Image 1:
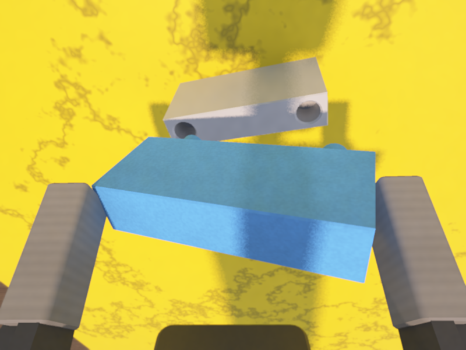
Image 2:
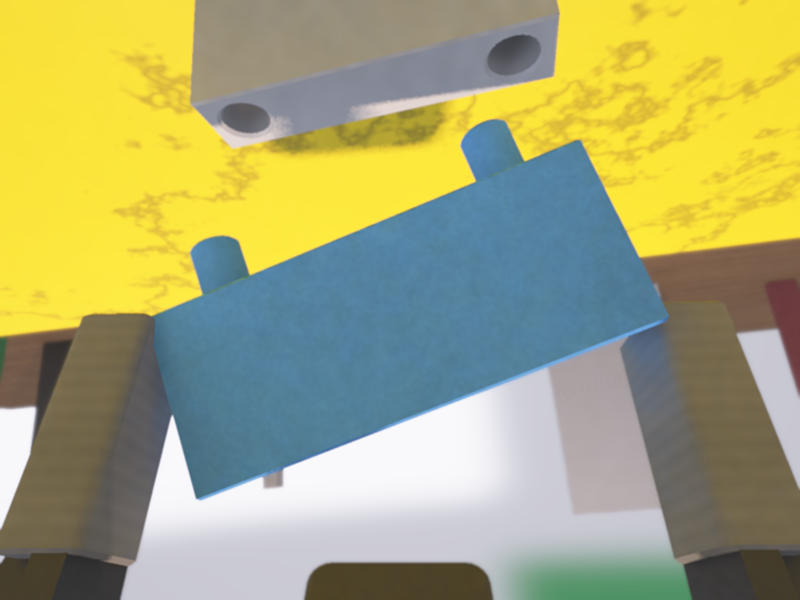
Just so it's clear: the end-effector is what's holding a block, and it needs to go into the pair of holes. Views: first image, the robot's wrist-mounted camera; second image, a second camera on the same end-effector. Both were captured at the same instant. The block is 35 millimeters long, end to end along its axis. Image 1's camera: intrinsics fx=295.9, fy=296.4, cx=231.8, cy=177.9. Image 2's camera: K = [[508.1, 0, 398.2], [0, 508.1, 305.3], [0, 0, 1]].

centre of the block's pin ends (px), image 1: [258, 148]
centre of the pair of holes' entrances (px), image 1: [243, 122]
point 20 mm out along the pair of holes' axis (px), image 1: [240, 159]
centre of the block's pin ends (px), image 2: [345, 189]
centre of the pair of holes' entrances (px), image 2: [373, 92]
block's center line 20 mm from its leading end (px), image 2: [392, 313]
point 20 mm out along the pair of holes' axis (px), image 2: [382, 207]
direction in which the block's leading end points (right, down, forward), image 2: [-0.35, -0.91, 0.20]
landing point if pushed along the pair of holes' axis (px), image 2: [340, 100]
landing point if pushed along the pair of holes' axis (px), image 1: [259, 120]

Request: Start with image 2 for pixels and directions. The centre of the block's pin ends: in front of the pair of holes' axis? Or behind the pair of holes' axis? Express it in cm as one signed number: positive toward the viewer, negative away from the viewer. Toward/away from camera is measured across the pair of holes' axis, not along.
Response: -0.16

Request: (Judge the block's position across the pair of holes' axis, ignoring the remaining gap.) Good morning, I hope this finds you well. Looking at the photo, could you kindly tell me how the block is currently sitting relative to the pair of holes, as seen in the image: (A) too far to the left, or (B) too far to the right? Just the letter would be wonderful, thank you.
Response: A

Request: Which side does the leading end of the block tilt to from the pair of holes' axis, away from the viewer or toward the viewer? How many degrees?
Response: 4° toward

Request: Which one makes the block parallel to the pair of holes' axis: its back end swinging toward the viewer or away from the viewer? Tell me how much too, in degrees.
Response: 4° toward

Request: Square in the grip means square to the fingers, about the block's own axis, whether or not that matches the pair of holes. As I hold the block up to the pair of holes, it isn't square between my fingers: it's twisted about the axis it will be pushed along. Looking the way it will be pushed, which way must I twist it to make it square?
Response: Clockwise

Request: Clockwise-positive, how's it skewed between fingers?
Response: -6°

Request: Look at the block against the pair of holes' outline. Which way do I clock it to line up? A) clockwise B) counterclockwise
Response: B

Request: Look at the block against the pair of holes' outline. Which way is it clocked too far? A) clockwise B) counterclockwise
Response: A

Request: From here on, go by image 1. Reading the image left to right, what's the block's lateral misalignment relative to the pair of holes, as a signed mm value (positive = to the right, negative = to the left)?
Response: +5.2 mm

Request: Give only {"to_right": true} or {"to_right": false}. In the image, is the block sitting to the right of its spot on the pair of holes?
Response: {"to_right": true}
